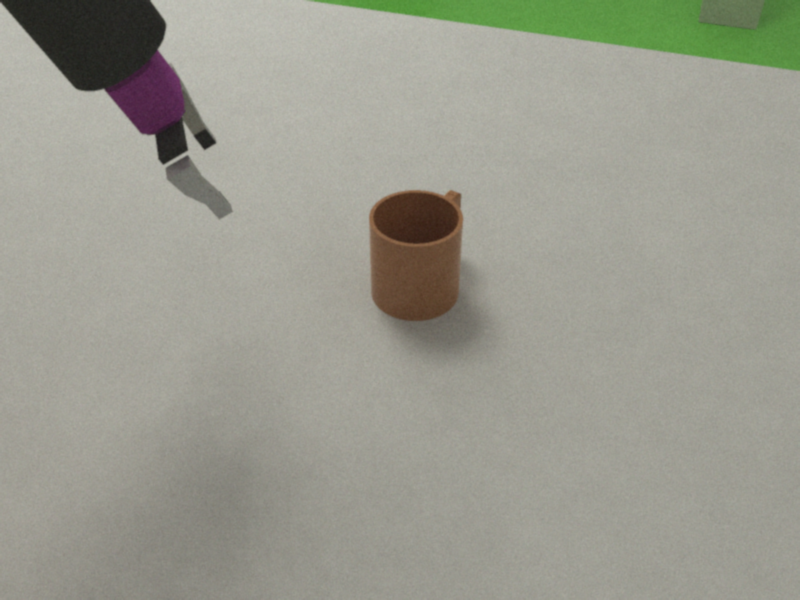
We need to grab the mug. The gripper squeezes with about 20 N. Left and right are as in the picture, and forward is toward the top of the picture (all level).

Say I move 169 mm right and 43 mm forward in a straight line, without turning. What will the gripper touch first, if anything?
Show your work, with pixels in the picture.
Path of the gripper's tip: (217, 176) to (447, 145)
Height above the table: 151 mm to 151 mm
Nothing is in the way.
Answer: Nothing
